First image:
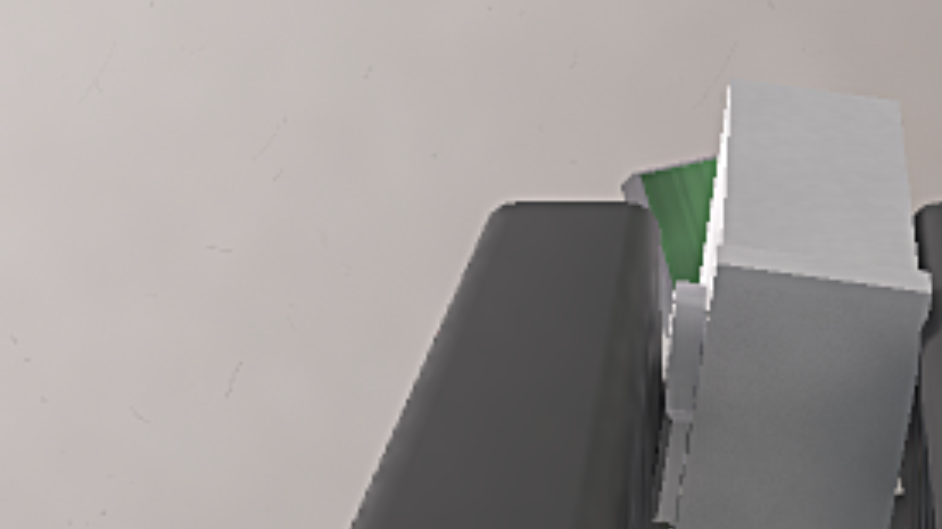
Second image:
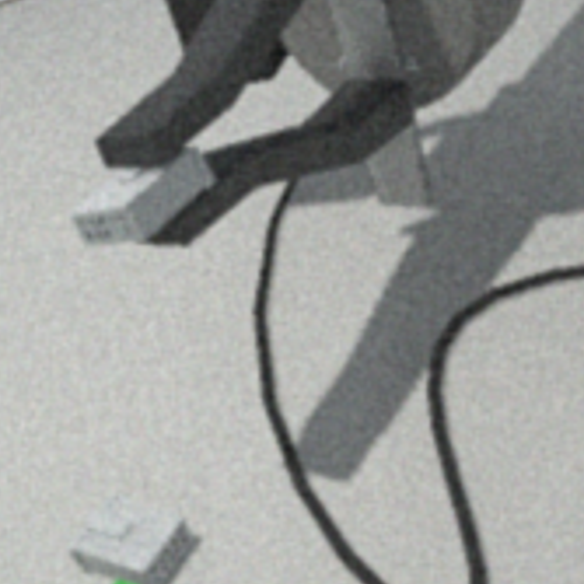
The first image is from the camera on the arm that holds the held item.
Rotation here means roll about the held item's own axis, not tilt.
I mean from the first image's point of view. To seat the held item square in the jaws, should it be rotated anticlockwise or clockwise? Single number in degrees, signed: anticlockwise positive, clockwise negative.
9
